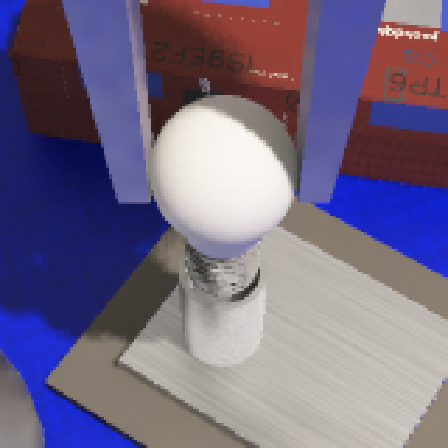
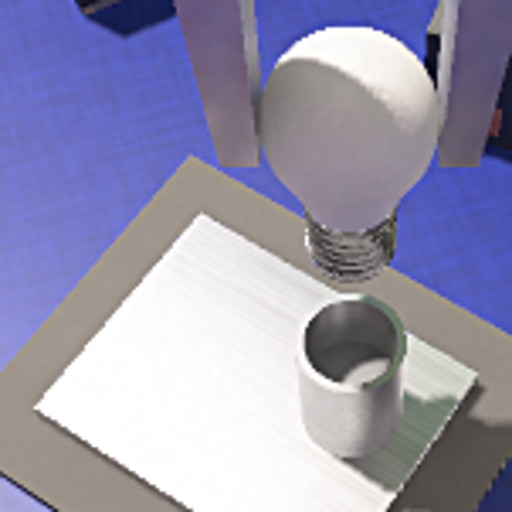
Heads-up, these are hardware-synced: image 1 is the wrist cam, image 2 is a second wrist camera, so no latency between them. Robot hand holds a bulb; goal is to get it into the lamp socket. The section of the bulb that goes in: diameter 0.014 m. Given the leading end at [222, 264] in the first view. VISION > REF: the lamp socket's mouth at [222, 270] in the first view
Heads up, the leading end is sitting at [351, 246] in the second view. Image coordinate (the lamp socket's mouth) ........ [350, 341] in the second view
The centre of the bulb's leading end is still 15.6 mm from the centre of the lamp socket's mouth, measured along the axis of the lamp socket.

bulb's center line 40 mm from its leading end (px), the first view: [224, 129]
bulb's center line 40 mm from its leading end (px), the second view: [348, 64]
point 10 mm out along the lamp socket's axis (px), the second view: [350, 310]
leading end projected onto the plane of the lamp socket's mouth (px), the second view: [351, 298]
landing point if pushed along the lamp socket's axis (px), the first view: [221, 305]

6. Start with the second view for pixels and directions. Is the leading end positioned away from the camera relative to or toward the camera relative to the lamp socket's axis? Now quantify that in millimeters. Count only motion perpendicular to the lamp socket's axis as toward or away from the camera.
away, 8.0 mm

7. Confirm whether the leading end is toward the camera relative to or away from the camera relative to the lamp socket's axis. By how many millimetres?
away, 8.0 mm

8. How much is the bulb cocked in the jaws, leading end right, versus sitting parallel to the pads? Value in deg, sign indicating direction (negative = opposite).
1

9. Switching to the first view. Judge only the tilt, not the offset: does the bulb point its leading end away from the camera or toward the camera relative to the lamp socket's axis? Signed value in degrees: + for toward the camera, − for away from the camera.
-1
